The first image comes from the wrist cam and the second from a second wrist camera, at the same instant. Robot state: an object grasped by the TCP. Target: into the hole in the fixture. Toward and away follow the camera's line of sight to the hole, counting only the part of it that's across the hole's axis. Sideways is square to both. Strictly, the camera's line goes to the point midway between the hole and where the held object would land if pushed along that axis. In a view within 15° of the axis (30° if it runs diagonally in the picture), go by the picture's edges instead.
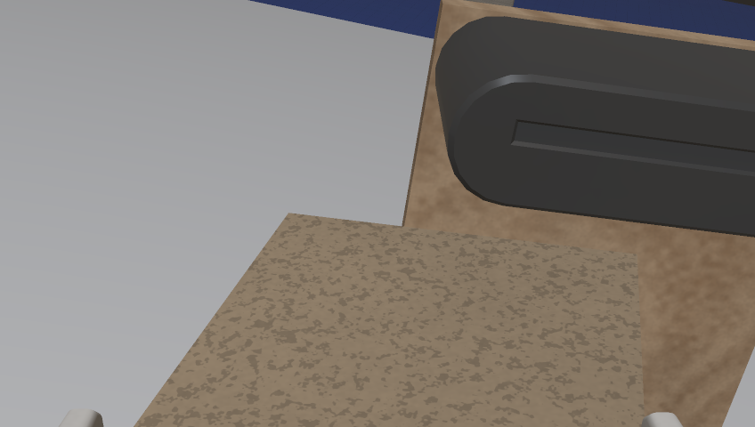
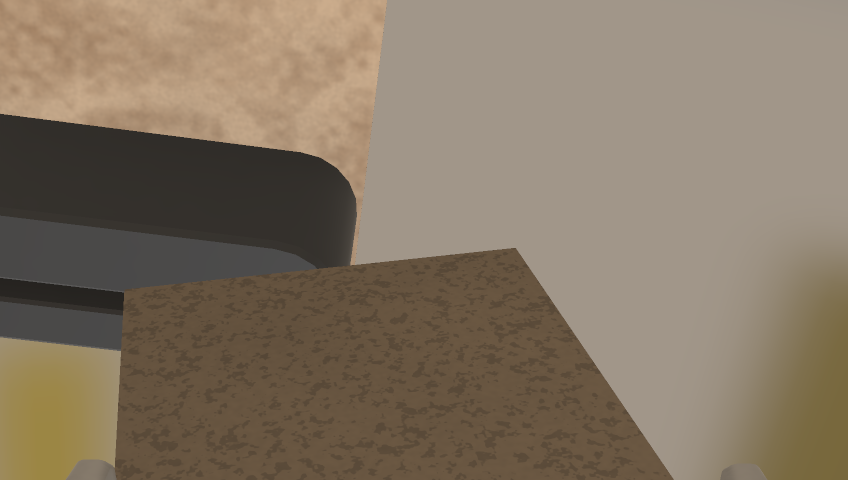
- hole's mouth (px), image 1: (684, 154)
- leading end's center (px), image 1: (455, 239)
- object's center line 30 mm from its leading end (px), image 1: (411, 372)
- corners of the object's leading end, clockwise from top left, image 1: (289, 212), (637, 253), (634, 269), (289, 227)
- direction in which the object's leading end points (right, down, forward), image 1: [0.23, -0.44, 0.87]
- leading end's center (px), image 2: (328, 275)
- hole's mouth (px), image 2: (93, 300)
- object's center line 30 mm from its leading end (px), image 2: (375, 428)
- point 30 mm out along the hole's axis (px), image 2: (10, 445)
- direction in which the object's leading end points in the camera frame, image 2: [-0.23, -0.45, 0.86]
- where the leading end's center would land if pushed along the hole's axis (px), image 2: (334, 241)
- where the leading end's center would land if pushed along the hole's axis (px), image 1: (450, 209)

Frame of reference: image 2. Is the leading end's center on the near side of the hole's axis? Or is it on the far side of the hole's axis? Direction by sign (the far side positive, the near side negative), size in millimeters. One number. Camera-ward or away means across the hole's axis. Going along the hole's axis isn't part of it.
-20.8

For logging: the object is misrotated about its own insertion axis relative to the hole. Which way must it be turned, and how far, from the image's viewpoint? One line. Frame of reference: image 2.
clockwise 7.4 degrees

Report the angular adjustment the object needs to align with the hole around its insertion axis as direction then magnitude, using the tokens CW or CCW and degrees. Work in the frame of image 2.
CW 7.4

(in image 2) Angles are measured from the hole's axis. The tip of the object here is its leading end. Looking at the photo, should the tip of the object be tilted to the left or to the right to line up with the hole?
To the right.
